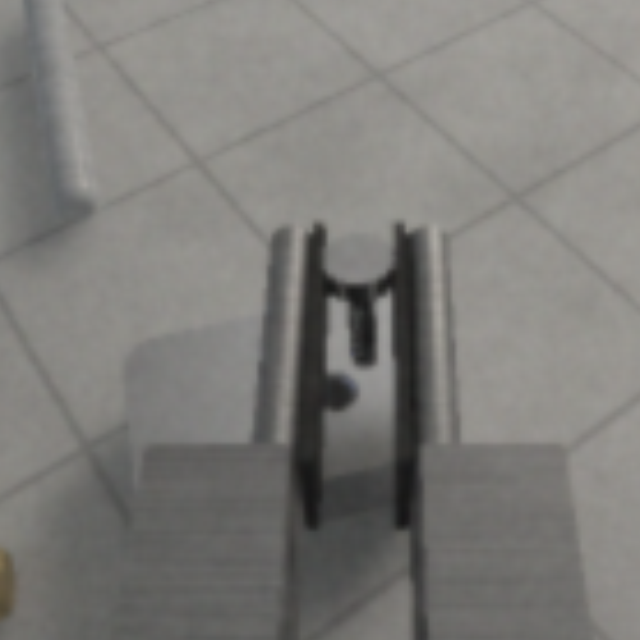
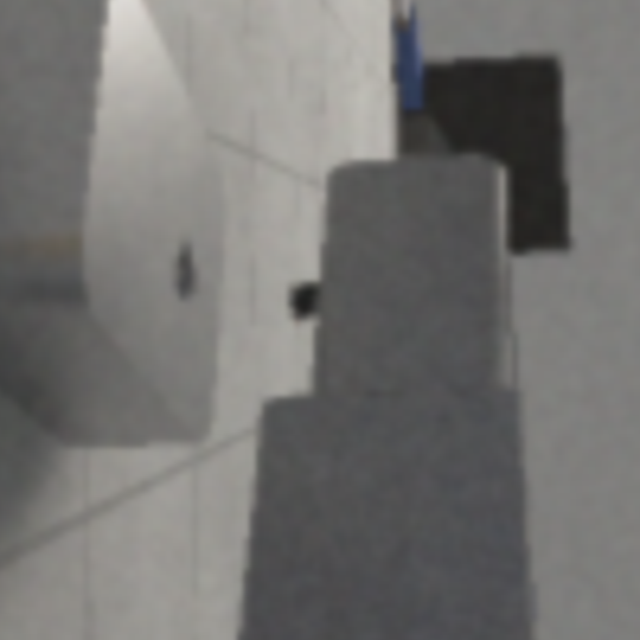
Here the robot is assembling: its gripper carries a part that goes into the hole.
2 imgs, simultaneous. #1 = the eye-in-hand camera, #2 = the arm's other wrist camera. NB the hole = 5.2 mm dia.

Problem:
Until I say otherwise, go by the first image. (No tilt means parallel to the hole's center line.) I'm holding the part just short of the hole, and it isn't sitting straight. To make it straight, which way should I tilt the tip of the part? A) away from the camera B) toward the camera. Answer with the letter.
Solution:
A
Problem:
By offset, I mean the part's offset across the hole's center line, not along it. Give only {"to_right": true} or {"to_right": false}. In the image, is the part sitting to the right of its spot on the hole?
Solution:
{"to_right": true}
